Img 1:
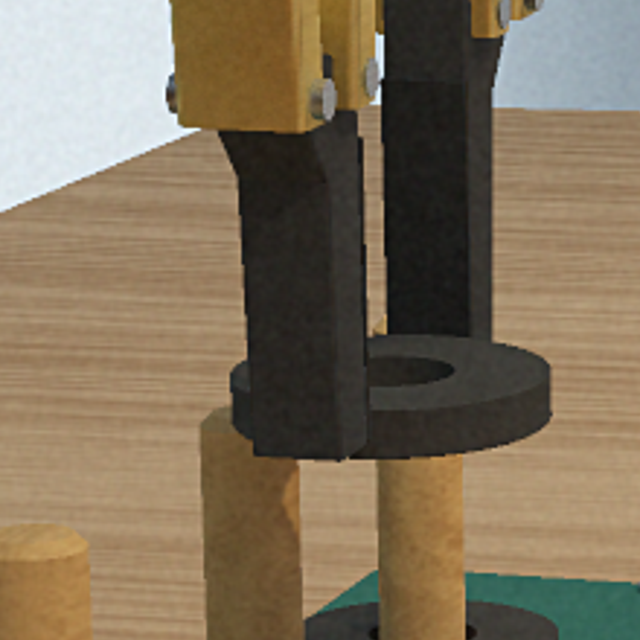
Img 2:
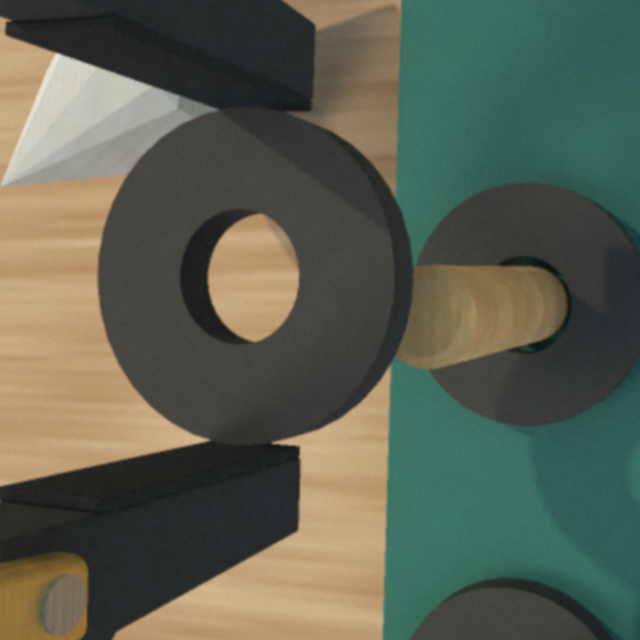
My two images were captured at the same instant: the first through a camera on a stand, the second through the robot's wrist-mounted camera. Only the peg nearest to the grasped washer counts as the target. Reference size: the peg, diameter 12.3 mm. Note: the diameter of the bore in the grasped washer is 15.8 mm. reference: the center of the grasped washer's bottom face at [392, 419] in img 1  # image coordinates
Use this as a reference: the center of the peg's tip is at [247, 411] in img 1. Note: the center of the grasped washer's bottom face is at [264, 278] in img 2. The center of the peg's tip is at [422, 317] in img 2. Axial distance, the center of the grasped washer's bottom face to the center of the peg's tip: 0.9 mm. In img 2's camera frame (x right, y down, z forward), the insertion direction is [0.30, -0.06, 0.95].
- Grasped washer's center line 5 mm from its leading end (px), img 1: [391, 379]
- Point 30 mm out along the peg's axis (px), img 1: [240, 172]
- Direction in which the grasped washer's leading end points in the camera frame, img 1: [0.01, 0.95, 0.31]
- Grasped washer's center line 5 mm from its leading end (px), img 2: [242, 277]
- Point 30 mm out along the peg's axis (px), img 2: [303, 332]
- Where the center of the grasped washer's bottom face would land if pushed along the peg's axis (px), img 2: [268, 278]
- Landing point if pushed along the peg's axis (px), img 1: [392, 426]
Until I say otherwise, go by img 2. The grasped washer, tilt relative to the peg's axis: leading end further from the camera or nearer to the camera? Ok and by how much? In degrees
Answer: 0 deg
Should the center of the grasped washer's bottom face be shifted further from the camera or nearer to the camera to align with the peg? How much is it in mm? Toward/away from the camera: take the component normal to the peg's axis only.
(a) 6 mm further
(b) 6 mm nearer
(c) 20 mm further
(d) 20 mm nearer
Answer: d
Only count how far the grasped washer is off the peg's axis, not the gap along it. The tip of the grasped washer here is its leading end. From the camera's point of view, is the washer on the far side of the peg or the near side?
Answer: The far side
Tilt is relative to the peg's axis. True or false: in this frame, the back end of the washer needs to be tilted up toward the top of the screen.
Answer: False
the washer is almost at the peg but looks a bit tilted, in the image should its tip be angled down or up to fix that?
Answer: its tip should be angled up.
